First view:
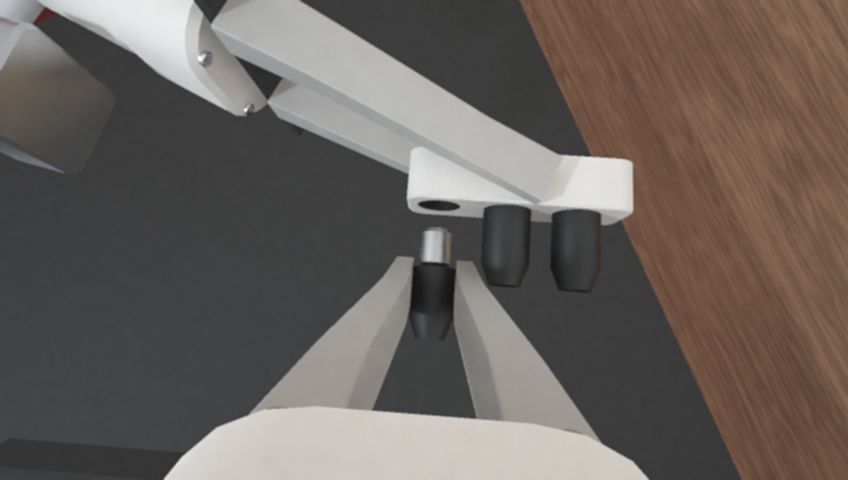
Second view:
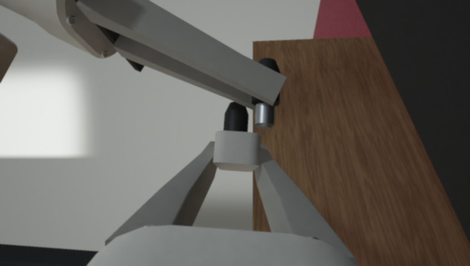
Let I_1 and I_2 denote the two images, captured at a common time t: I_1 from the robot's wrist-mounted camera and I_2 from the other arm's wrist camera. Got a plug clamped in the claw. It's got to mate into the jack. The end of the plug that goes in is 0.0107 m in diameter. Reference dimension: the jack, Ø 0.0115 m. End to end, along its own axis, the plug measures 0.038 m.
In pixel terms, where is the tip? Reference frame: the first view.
(437, 229)
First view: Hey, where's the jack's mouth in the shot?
(438, 205)
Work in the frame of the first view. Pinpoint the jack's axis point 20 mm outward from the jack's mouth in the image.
(434, 266)
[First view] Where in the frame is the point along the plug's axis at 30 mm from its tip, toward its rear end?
(431, 314)
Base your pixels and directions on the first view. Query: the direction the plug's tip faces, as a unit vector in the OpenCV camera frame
[0.07, -0.98, 0.17]
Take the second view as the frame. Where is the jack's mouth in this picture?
(234, 134)
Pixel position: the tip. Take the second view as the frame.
(264, 128)
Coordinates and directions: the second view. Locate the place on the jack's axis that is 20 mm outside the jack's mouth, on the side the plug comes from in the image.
(237, 99)
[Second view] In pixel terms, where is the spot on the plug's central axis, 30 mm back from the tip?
(266, 76)
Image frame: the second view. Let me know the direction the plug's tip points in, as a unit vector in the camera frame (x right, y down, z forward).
[-0.07, 0.98, -0.20]
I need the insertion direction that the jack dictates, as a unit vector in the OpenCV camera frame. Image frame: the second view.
[-0.07, 0.98, -0.20]
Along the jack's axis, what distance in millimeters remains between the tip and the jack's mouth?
4.8 mm
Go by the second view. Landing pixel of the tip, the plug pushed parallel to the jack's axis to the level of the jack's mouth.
(263, 136)
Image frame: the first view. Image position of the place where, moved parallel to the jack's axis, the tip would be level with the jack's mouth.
(438, 216)
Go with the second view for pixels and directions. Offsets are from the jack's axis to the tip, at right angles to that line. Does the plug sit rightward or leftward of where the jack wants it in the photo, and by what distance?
Rightward, 15.5 mm
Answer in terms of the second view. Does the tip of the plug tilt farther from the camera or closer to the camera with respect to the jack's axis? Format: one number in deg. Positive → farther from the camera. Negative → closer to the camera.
0
